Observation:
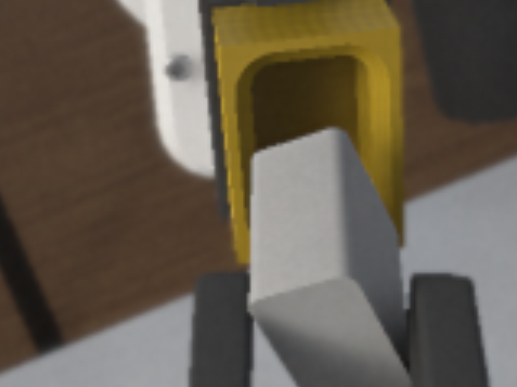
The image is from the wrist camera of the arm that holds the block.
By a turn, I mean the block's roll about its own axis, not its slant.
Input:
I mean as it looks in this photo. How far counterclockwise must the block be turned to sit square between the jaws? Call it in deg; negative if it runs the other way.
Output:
-23
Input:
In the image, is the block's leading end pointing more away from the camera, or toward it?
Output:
away
